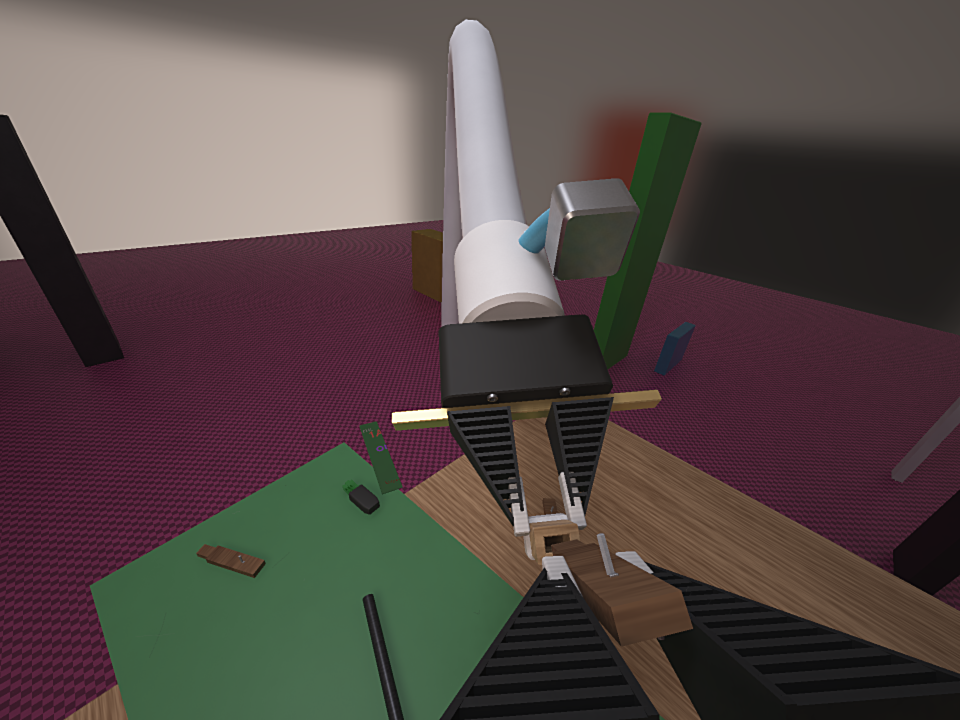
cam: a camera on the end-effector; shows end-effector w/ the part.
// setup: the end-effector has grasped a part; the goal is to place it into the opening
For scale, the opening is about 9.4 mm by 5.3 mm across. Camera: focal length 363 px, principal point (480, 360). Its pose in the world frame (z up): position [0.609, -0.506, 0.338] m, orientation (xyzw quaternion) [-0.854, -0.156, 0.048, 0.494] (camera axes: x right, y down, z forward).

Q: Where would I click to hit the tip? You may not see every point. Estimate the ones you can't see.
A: (565, 549)
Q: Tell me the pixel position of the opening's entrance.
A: (558, 543)
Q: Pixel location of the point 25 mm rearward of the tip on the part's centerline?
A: (588, 567)
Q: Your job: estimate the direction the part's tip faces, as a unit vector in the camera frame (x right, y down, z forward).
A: [-0.02, 0.30, 0.95]
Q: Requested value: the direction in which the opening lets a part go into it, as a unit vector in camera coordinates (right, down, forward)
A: [-0.02, 0.30, 0.95]
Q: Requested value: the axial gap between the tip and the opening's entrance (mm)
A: 11.1
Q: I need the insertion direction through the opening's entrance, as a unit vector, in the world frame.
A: [-0.18, 0.64, -0.75]
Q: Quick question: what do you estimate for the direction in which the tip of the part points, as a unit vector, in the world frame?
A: [-0.18, 0.64, -0.75]
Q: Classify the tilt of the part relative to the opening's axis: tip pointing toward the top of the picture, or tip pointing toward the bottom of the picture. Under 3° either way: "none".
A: none
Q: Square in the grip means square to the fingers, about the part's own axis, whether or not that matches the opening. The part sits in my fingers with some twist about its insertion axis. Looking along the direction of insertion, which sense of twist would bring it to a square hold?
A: Clockwise
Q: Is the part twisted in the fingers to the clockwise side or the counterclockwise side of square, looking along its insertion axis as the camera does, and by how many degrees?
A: the counterclockwise side, 8.1 degrees
